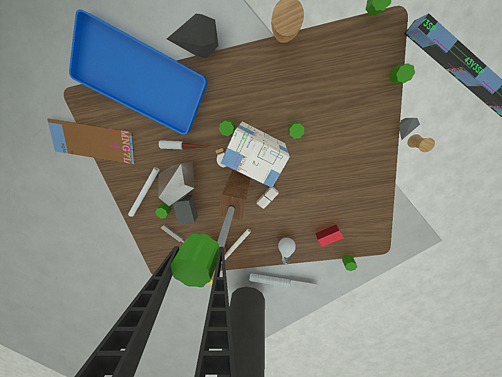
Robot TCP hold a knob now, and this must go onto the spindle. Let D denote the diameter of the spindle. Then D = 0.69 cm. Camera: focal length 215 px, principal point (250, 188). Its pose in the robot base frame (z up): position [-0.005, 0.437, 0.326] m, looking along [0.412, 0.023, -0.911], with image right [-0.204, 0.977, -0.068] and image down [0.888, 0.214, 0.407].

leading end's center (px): (202, 247)
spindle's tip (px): (209, 282)
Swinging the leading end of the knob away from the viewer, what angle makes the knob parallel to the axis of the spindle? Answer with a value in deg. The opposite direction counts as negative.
+7.5
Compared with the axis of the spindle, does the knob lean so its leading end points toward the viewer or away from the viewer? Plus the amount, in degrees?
toward, 7.5°
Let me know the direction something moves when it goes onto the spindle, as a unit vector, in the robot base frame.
[0.00, 0.00, -1.00]
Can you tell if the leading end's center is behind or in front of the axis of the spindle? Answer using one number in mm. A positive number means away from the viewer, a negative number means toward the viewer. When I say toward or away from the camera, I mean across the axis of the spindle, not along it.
-56.9
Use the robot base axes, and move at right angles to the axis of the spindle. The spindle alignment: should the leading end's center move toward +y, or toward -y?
+y
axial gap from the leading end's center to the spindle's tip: 25.6 mm
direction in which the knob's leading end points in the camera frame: [0.16, -0.50, 0.85]
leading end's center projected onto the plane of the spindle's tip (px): (212, 223)
